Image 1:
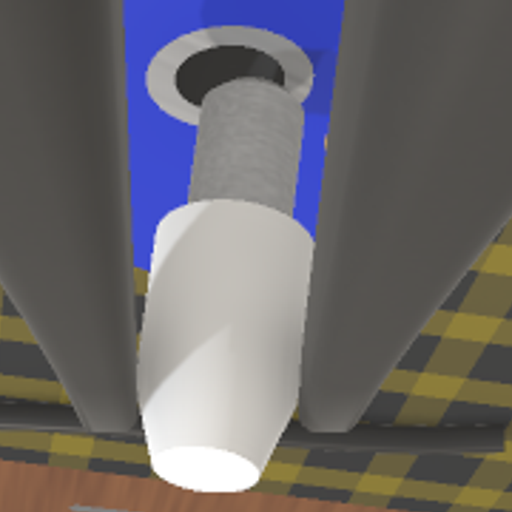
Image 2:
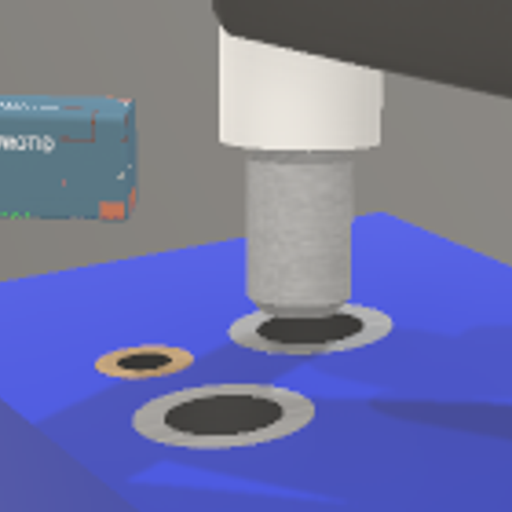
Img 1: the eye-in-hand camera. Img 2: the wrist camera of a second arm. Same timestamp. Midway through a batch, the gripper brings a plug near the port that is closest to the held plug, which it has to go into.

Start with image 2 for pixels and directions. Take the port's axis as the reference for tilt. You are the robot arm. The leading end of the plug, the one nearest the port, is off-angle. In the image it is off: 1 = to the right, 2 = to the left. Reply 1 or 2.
2
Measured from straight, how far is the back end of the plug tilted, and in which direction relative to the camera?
6°, away from the camera
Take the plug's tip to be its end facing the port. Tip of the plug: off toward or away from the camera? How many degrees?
Toward, 6°
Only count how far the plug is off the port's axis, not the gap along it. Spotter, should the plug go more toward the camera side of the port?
No
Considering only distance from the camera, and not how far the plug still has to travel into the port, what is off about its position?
It is too close to the camera
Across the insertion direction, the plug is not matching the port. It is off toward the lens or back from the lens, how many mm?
Toward the lens, 1.9 mm.
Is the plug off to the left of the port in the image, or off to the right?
It's off to the left.
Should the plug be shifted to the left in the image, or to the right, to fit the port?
It should be shifted to the right.
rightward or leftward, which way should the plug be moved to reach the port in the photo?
rightward
